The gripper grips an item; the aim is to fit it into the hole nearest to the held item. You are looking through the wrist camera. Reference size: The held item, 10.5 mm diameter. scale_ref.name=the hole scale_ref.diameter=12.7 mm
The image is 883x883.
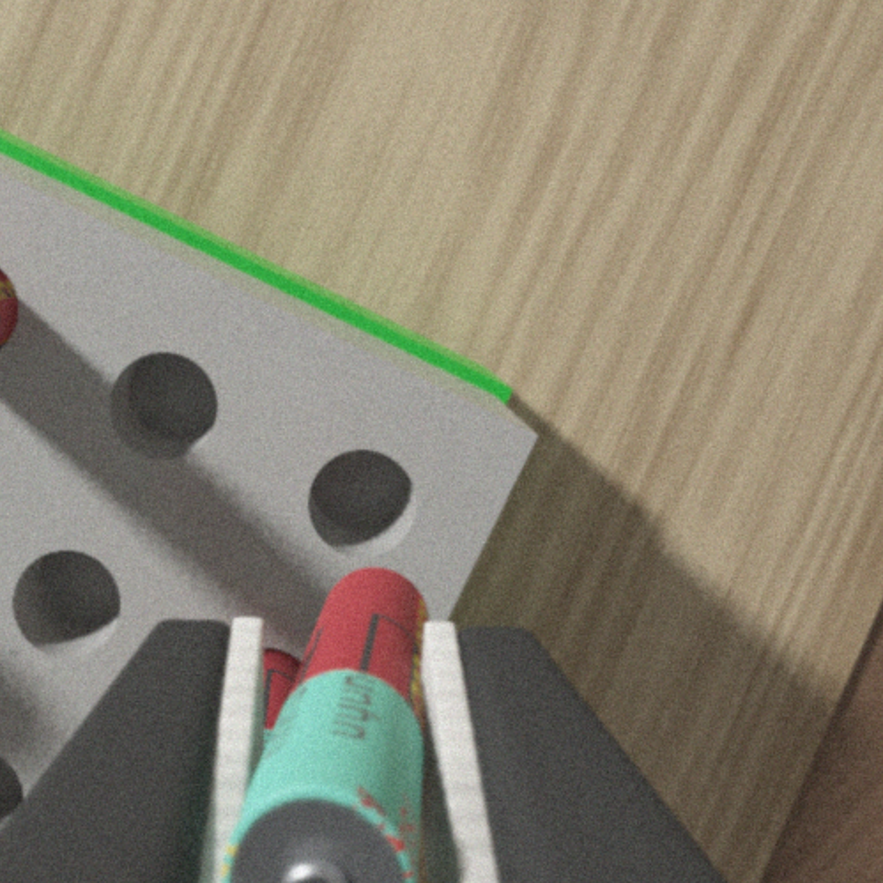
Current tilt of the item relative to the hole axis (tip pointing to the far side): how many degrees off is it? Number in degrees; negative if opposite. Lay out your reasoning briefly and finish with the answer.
If it were straight, the item would be seen about 22° from end-on
It's seen about 18° from end-on
Its back end leans 22 - 18 = 4° to the near side, so its tip points to the far side
Final answer: 4

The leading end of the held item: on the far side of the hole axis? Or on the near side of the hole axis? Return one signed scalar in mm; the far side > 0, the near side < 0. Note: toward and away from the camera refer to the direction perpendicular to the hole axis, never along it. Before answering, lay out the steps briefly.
Tip at (376, 619), hole at (362, 503)
Gap along the axis ≈ 17.3 mm
Pushed straight in, it lands at (368, 560)
Its miss has a component of 57.3 px to the far side
Scale that way ≈ 8.53 px/mm
Offset = 57.3 / 8.53 = 6.7 mm
Final answer: 6.7

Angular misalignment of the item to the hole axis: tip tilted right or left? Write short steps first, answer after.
Tip at (376, 619)
30 mm back along its center line: (344, 764)
If it were straight, that would be at (401, 798)
The difference has a component of 52.0 px left
At about 14.83 px/mm, that's 52.0 / 14.83 = 3.5 mm
Its back end leans asin(3.5 / 30) = 7° that way, so its tip points right
Final answer: right
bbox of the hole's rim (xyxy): [308, 449, 416, 557]
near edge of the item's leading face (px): (369, 568)
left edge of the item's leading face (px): (326, 625)
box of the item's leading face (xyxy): [326, 568, 427, 672]
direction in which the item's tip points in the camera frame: [0.13, 0.06, 0.99]
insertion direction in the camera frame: [0.00, -0.01, 1.00]
